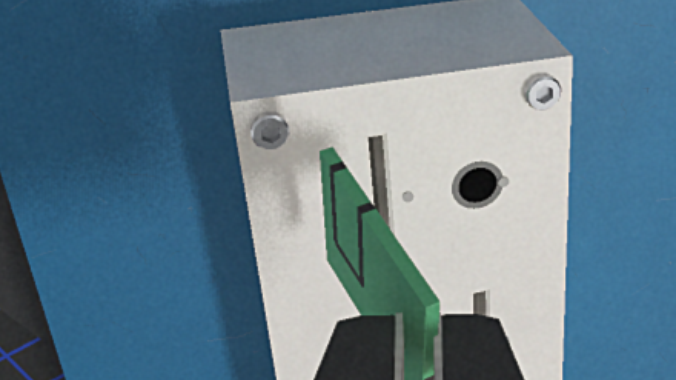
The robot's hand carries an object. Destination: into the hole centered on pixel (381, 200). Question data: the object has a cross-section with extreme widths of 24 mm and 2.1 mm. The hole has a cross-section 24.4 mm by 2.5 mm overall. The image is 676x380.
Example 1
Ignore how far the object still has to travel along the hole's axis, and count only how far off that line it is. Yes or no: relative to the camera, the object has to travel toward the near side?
No

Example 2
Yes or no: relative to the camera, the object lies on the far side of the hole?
No

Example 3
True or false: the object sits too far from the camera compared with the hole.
False

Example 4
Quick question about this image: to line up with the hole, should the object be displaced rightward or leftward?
It should be displaced rightward.

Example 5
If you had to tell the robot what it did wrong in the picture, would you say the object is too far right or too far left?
I'd say it's too far left.

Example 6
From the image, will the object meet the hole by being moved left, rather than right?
No

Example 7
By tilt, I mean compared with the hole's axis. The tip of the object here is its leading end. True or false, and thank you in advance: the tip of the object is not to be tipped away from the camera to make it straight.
False

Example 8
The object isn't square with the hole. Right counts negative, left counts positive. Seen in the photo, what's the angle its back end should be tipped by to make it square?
12.4°
